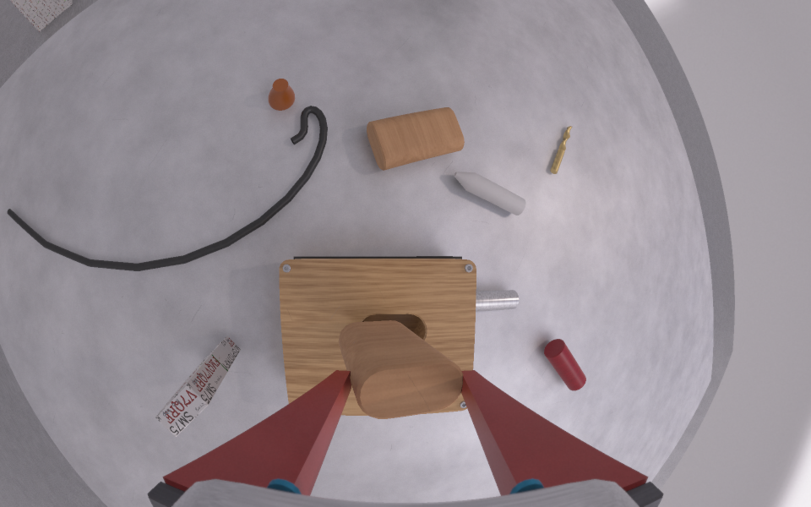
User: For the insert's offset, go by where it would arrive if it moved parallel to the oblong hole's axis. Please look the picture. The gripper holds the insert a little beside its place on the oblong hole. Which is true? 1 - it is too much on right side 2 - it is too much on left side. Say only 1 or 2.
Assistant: 2

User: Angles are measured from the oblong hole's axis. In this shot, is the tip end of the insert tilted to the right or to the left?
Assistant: It's tilted to the left.

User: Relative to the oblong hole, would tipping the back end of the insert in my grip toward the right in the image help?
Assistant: No

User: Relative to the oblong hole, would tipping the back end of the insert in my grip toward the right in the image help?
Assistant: No
